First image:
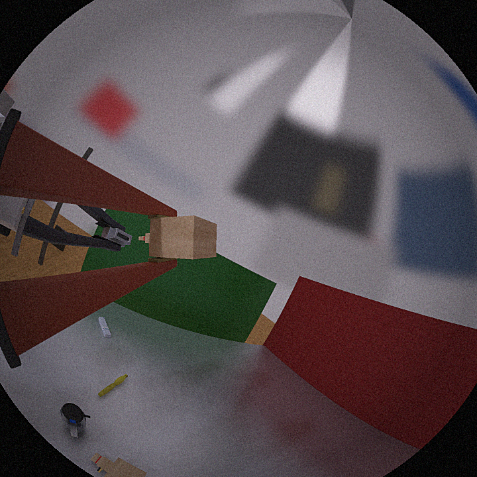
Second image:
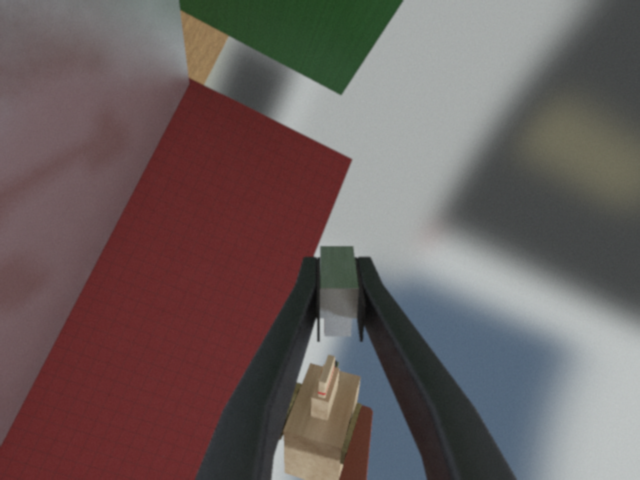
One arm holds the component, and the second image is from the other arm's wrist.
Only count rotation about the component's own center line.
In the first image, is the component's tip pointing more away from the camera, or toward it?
away
